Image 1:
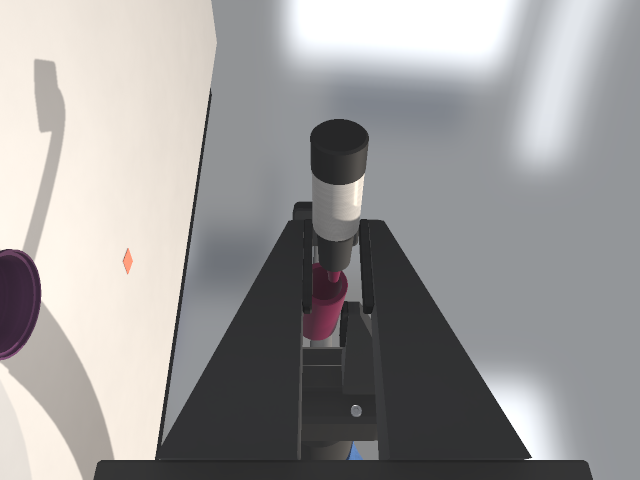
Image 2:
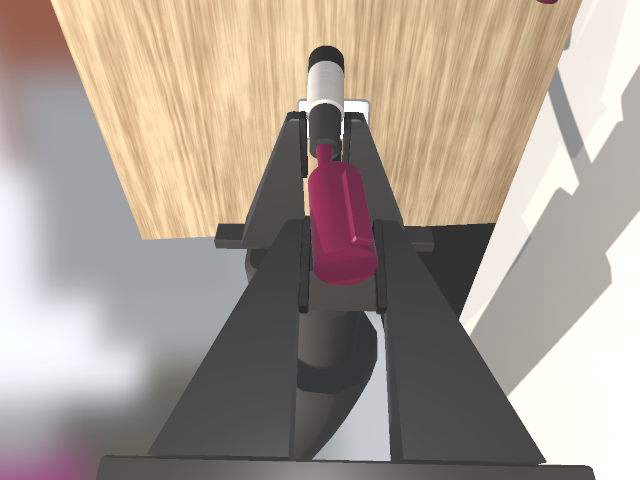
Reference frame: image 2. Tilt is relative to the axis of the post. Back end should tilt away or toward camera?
away
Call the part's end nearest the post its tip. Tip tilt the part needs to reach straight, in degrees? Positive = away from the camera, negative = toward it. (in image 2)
-7°
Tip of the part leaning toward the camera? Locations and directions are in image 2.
No
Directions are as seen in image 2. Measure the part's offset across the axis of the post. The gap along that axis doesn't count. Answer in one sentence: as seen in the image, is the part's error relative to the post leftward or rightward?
Its error is rightward.
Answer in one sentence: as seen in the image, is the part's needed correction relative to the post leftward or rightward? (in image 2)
Its needed correction is leftward.
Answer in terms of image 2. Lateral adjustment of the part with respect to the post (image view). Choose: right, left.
Left
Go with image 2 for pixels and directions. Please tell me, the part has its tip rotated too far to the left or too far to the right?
Too far to the left.
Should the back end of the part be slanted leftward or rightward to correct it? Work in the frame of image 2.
It should be slanted leftward.
